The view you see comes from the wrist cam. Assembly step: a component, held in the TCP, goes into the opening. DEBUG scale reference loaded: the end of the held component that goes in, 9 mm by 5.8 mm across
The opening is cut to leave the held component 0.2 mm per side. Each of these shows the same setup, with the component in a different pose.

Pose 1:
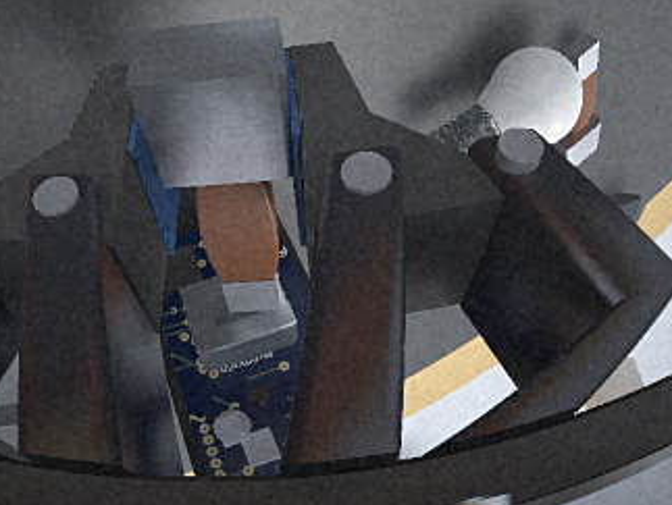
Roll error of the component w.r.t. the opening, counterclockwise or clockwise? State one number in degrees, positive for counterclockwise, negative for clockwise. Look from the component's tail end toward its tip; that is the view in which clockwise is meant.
-17.8
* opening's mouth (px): (235, 305)
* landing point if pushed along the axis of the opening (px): (255, 305)

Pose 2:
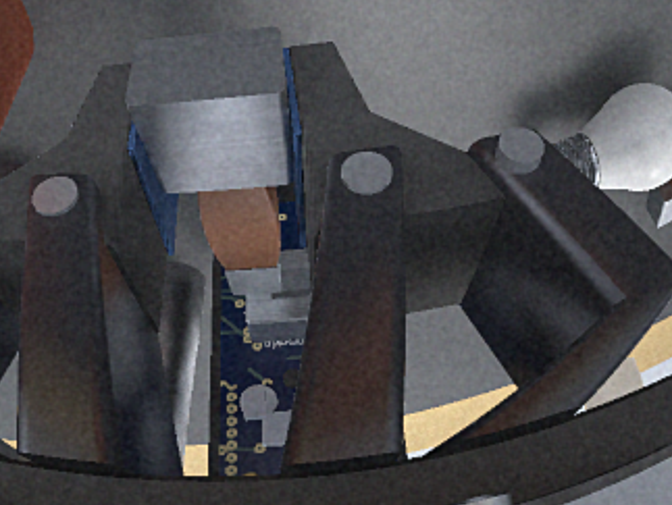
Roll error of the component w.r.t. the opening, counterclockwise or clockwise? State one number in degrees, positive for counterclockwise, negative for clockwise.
-1.1
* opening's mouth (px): (295, 282)
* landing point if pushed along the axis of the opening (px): (257, 282)

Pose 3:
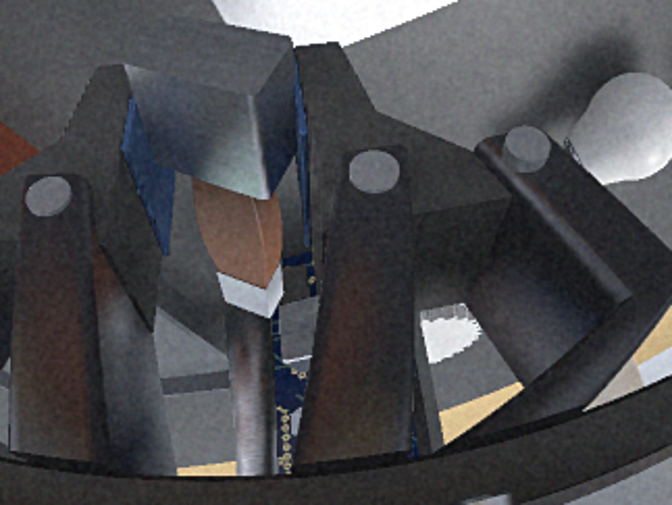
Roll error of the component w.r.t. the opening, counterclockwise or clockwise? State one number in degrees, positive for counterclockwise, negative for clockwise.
-28.0
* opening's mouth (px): (317, 324)
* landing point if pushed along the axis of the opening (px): (313, 348)

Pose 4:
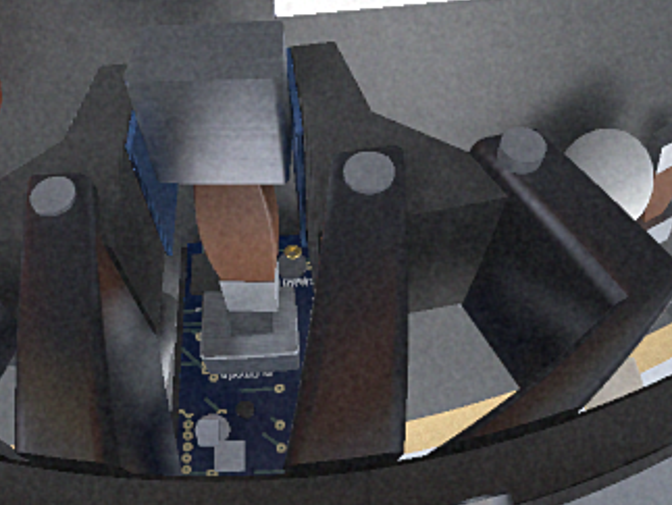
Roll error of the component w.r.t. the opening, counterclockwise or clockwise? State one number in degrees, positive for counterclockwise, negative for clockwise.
-6.7
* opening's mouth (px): (248, 321)
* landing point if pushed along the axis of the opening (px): (258, 320)

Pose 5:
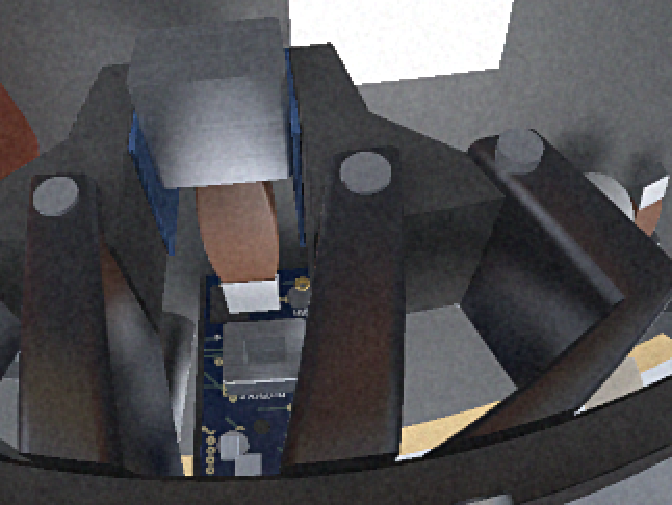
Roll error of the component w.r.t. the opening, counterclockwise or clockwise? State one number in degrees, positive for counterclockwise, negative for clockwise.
0.0
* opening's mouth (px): (264, 350)
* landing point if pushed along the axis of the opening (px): (264, 350)

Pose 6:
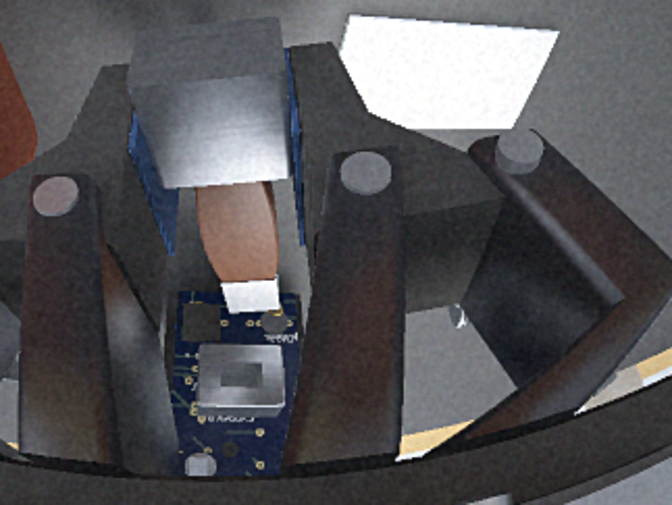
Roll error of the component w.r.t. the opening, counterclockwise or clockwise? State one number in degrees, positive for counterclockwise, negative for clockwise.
0.0
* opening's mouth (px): (241, 374)
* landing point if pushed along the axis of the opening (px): (239, 354)
